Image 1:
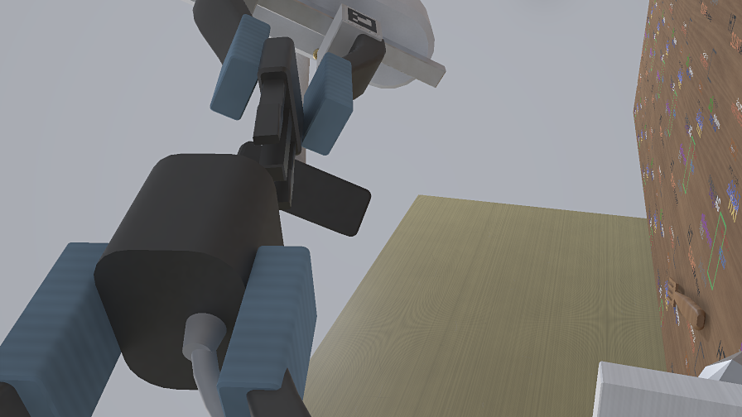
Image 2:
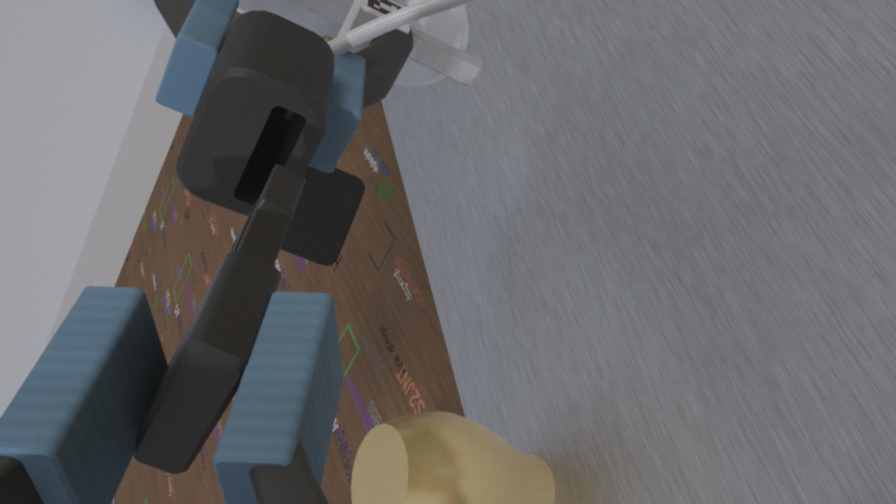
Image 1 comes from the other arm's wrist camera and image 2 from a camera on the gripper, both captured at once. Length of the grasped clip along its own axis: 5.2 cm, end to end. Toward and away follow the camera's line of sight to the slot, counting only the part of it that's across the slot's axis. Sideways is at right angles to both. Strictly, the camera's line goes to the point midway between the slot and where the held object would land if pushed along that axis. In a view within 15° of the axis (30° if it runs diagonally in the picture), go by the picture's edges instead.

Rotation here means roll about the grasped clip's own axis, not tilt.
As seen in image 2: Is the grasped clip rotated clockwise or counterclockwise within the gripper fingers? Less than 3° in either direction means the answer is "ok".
Clockwise

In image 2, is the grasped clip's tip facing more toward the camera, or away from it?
Away

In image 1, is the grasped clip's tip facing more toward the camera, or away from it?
Toward
